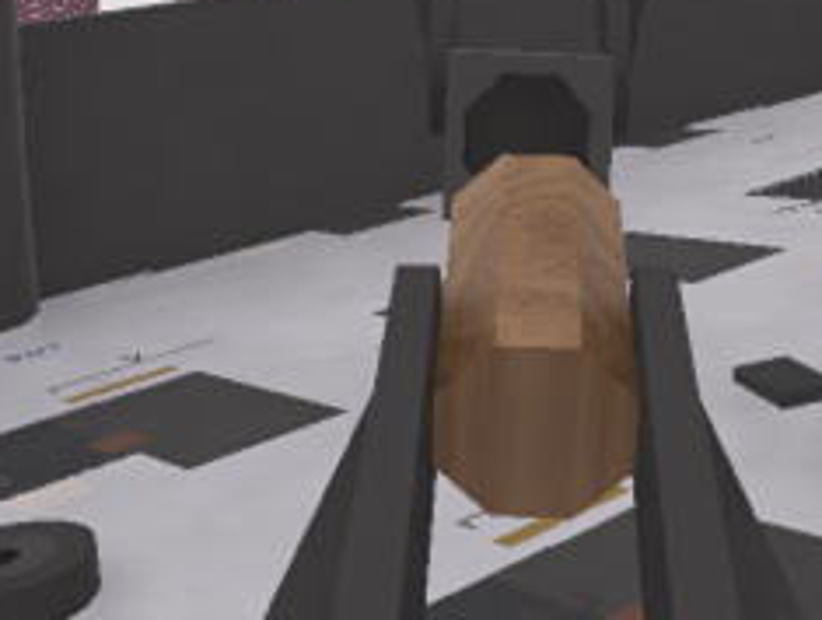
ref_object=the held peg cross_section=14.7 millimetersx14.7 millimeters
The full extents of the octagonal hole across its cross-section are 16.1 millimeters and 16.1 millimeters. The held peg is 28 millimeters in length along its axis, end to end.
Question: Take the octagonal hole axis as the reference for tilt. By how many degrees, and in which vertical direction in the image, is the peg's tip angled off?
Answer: 24° up
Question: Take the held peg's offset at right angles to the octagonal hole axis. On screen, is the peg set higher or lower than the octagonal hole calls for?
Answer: lower
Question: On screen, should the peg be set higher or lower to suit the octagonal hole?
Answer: higher
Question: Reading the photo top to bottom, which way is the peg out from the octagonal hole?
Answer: Toward the bottom
